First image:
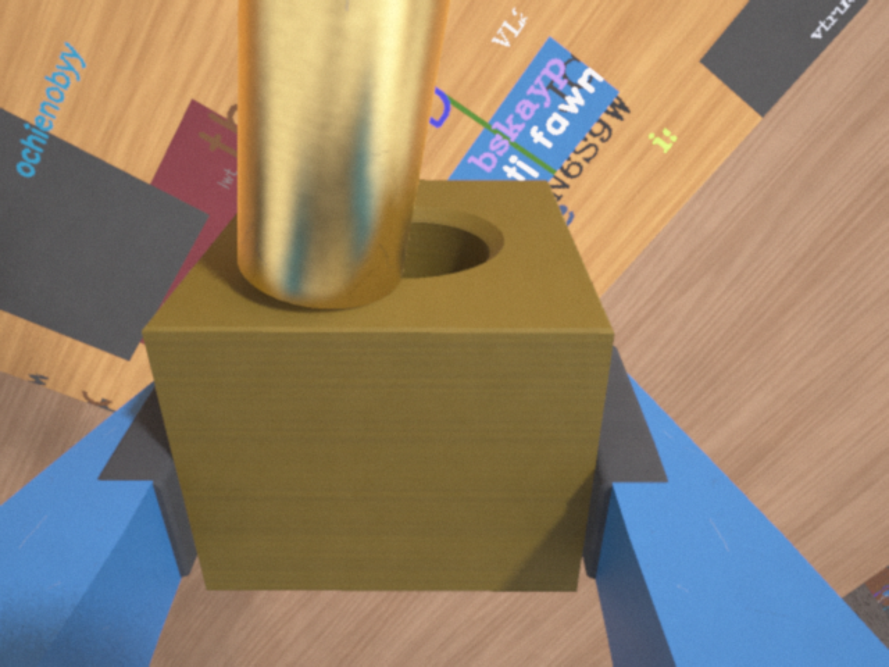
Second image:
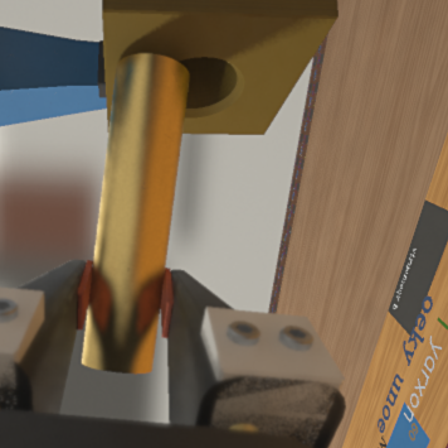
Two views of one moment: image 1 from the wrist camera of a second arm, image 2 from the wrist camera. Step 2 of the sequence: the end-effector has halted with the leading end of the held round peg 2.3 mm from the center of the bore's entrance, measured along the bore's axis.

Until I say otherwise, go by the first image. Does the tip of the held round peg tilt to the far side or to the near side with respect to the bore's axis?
Far side
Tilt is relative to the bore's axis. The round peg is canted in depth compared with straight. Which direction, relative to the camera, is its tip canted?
Away from the camera
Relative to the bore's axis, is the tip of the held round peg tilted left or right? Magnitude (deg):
Left, 9°
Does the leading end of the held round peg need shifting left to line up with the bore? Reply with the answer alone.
No
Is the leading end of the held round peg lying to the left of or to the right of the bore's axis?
Left
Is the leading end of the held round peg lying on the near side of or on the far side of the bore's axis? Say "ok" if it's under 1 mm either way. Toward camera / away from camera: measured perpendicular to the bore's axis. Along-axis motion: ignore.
Near side
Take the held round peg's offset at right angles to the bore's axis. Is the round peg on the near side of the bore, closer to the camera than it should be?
Yes
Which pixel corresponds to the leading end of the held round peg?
[322, 260]
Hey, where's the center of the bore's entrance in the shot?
[407, 237]
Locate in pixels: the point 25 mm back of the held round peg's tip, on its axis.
[340, 52]
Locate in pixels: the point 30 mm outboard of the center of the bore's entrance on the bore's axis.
[401, 5]
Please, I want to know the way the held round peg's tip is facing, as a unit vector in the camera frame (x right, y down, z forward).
[-0.18, 0.79, 0.59]
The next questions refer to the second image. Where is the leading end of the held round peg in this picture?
[152, 74]
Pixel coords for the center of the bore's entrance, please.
[196, 90]
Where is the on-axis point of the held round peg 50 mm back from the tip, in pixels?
[130, 258]
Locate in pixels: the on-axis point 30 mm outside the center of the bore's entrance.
[198, 187]
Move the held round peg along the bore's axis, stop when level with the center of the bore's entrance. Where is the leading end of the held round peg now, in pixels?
[152, 66]
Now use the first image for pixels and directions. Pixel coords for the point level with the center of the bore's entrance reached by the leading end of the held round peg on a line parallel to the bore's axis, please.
[323, 277]
